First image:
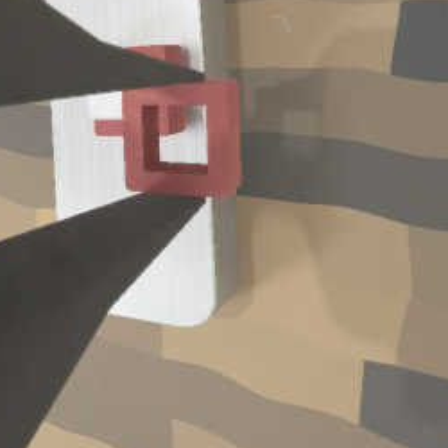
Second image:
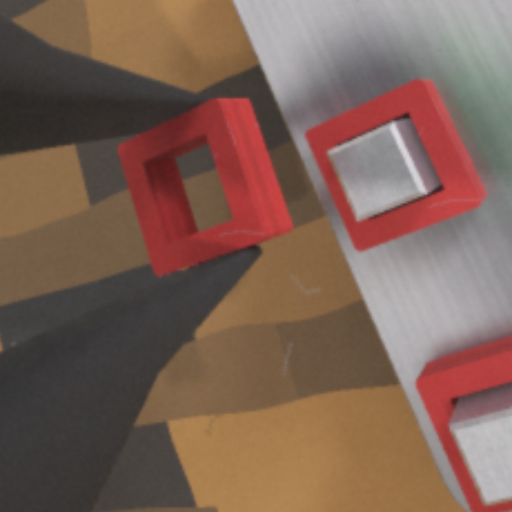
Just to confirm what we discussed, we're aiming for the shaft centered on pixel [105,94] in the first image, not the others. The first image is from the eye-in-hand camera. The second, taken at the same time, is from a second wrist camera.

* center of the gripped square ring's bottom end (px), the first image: (188, 131)
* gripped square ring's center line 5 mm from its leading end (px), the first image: (181, 135)
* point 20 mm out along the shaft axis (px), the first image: (53, 99)
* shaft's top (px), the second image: (374, 172)
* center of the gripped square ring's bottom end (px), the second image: (217, 183)
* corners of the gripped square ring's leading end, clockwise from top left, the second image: (149, 142), (249, 95), (295, 230), (188, 267)
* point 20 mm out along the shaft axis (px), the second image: (340, 186)
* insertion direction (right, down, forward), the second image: [0.45, 0.01, 0.89]
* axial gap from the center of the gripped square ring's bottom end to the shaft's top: 3.9 mm
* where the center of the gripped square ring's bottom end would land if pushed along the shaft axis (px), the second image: (226, 181)
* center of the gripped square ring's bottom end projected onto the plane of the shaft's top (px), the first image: (196, 129)
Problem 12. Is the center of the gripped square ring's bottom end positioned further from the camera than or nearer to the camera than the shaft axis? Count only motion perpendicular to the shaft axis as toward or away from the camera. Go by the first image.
nearer
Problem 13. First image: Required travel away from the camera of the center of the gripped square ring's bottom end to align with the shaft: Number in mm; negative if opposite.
24.9
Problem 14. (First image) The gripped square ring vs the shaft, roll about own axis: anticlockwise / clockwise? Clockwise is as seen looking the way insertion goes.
clockwise
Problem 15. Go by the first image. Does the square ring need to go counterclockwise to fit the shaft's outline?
Yes
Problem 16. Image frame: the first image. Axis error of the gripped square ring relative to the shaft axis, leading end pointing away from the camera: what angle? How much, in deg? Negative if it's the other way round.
8
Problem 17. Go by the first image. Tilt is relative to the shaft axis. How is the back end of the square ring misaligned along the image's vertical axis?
Tilted down
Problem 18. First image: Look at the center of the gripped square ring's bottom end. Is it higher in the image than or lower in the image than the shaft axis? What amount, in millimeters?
lower, 12.3 mm
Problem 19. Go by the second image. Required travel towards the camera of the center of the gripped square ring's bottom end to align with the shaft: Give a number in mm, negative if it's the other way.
27.0
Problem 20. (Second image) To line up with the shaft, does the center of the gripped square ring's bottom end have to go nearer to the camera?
yes
